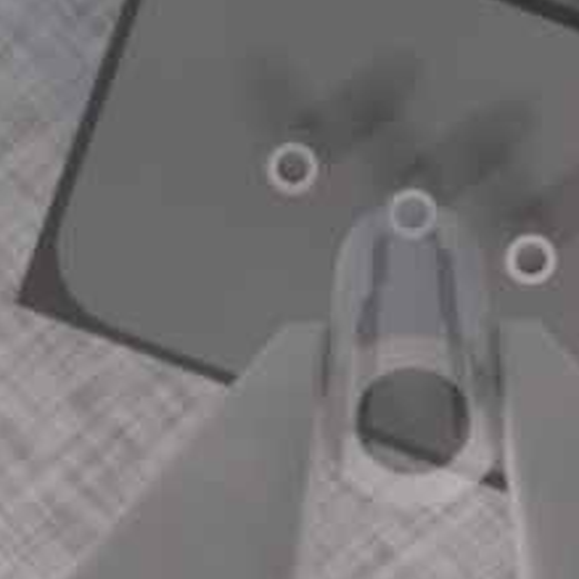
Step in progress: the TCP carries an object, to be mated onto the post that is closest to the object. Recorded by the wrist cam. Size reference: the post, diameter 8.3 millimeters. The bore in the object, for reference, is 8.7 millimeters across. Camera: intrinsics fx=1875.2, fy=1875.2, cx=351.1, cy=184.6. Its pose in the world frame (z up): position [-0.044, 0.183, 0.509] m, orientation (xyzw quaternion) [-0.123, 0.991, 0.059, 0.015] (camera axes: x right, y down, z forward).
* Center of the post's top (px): [412, 213]
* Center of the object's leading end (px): [410, 270]
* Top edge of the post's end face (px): [412, 188]
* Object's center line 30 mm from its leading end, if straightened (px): [405, 330]
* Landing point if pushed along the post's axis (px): [416, 189]
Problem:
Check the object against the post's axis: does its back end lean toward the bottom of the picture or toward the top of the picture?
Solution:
Down
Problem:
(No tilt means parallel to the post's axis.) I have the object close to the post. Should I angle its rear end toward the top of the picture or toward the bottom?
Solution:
Top
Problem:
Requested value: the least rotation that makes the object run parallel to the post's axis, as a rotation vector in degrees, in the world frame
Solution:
[8, 3, 0]
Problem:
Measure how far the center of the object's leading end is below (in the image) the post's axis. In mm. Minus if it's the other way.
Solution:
-3.2
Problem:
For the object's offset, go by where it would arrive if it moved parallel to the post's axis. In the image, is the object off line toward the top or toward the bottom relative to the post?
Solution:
Toward the top
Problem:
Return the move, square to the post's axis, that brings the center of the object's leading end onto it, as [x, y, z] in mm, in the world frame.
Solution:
[-0.2, 3.2, 0.0]
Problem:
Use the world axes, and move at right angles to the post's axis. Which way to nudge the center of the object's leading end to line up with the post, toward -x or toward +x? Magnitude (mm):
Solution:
-x, 0.2 mm
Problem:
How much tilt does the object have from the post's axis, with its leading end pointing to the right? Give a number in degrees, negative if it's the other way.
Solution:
-1
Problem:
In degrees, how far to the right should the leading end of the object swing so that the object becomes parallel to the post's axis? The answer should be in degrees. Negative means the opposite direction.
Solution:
+1
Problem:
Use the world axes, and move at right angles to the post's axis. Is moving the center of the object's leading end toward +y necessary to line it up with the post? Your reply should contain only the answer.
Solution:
Yes
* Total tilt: 8 degrees
